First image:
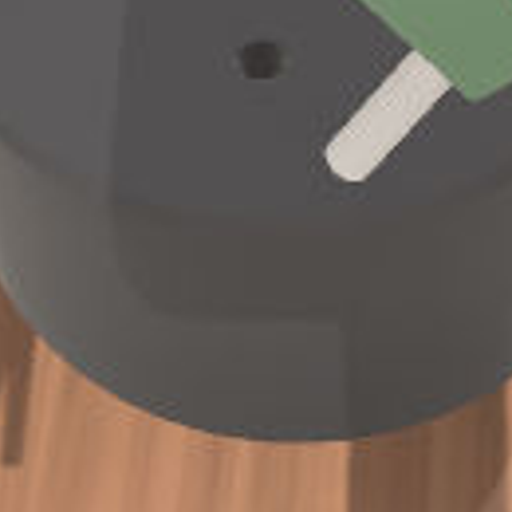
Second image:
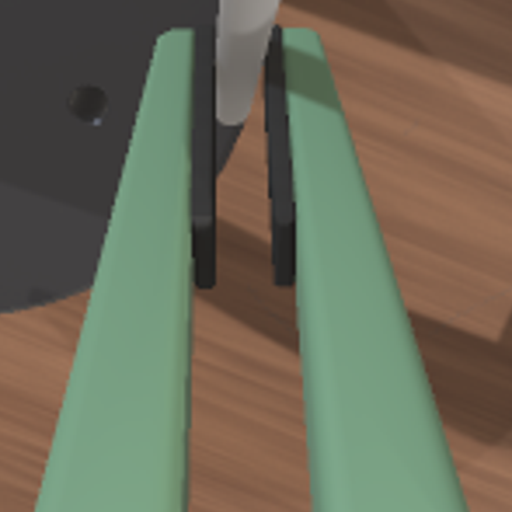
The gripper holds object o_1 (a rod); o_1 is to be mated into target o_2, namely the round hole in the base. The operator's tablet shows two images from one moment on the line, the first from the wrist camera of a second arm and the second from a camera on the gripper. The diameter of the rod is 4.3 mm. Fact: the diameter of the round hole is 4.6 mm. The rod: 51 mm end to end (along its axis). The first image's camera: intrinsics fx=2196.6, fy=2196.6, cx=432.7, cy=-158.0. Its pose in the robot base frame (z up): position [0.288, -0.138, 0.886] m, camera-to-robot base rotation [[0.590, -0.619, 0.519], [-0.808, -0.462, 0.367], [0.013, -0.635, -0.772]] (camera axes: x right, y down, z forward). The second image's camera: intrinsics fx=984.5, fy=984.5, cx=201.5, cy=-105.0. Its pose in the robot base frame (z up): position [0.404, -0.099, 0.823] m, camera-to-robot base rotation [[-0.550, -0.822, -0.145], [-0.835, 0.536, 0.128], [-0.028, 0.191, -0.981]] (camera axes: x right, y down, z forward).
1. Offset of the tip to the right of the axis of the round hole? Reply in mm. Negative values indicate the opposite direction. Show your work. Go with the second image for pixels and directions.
Tip at (231, 105), round hole at (89, 104)
Gap along the axis ≈ 6.4 mm
Pushed straight in, it lands at (231, 84)
Its miss has a component of 136.0 px to the right
Scale that way ≈ 8.42 px/mm
Offset = 136.0 / 8.42 = 16.2 mm
Answer: 16.2

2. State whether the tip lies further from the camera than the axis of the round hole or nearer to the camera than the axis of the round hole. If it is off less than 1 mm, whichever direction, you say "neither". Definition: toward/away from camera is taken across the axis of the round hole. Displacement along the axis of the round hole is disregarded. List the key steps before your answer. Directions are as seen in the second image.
The second image: tip at (231, 105), round hole at (89, 104)
The first image: tip at (346, 161), round hole at (261, 59)
Let g be the gap along the axis, d the offset away from the second image's camera, and s the offset to the right in the second image
s ≈ 16.2 mm
In the second image it looks -4.9 mm out along the axis: 0.41 g + 0.9 d - 0.15 s = -4.9
In the first image it looks -9.5 mm out along the axis: 0.56 g - 0.05 d - 0.83 s = -9.5
Solving: g = 6.5 mm, d = -5.7 mm
Answer: Nearer

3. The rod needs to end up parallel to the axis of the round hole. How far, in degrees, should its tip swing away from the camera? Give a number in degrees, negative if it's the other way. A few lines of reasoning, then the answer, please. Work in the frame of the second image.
Tip at (231, 105)
30 mm back along its center line: (242, 37)
If it were straight, that would be at (231, 252)
The difference has a component of 187.2 px nearer to the camera
At about 11.27 px/mm, that's 187.2 / 11.27 = 16.6 mm
Its back end leans asin(16.6 / 30) = 34° that way, so its tip points further from the camera
Answer: -34
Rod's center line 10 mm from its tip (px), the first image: (408, 93)
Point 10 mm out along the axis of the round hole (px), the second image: (76, 141)
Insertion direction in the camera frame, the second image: [0.03, -0.19, 0.98]
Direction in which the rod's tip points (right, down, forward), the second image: [-0.01, 0.39, 0.92]
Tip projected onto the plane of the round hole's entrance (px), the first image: (348, 198)
